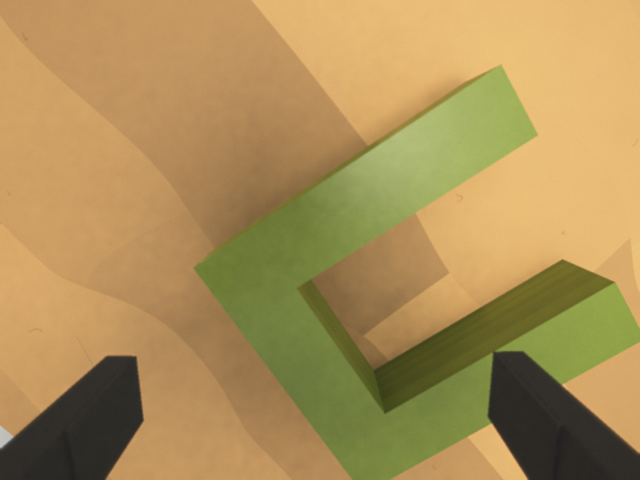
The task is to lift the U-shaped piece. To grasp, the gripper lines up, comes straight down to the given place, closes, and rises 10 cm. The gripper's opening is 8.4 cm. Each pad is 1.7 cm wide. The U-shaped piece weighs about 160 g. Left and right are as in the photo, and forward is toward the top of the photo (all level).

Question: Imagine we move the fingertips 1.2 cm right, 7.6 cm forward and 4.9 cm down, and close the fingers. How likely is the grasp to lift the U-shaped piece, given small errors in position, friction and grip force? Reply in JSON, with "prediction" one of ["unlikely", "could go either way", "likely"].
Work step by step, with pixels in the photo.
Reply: Open fingertips: (220, 85) and (483, 82)
Their height above the table: 1.4 cm
Way in: a finger hits the U-shaped piece at (501, 105).
Answer: {"prediction": "unlikely"}

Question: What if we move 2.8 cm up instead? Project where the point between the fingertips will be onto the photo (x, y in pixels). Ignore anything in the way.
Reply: (314, 479)

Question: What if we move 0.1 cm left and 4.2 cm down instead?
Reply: (313, 317)

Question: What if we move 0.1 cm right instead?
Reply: (320, 386)

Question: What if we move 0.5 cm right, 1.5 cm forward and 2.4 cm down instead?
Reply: (331, 292)

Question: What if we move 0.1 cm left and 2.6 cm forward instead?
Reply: (309, 282)
